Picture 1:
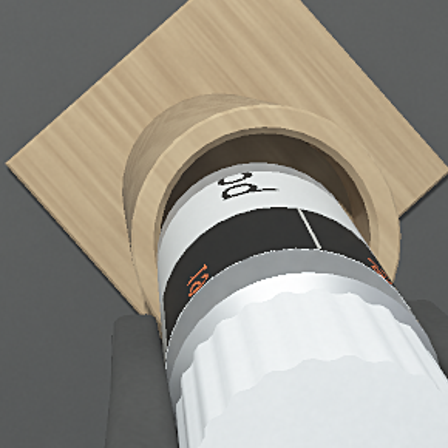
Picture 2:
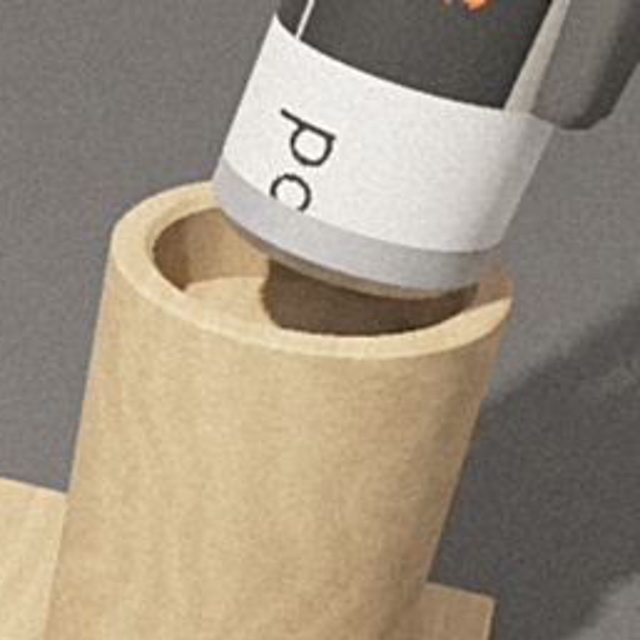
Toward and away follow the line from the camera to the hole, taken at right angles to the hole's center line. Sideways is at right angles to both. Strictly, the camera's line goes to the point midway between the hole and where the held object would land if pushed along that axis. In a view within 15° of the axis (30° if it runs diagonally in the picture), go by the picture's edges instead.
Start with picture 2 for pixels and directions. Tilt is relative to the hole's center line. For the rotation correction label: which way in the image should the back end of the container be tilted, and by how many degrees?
Left, 9°

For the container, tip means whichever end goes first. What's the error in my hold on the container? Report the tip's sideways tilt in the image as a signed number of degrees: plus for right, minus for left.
-9°

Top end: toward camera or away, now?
away

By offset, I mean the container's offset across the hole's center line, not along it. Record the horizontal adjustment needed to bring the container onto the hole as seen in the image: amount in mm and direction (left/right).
2 mm left

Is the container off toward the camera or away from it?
toward

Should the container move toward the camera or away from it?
away
